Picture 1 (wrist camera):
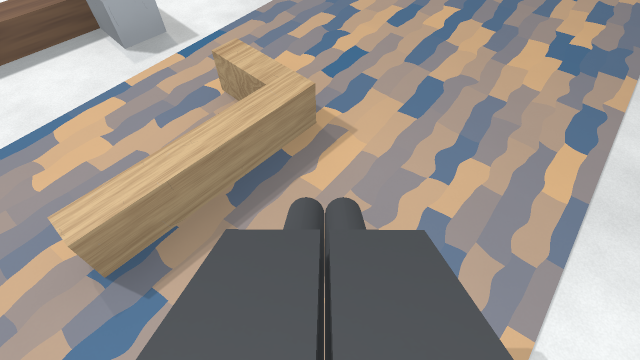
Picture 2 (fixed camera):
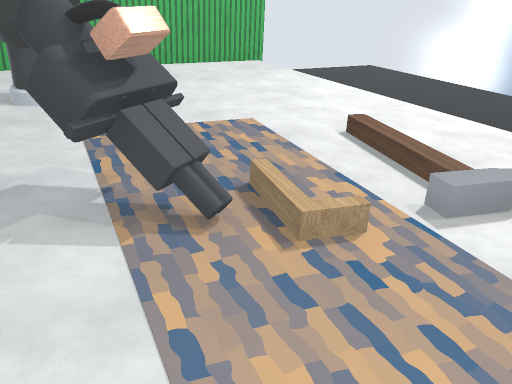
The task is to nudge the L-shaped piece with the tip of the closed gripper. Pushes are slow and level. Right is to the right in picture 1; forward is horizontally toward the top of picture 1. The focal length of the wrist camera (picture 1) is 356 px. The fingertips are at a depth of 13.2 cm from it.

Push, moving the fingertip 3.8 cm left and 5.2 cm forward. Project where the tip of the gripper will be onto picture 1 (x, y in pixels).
(242, 124)

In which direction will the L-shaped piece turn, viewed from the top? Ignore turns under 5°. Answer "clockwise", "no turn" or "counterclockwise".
counterclockwise

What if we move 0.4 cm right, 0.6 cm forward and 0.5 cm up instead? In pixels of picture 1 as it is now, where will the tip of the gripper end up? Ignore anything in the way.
(336, 198)
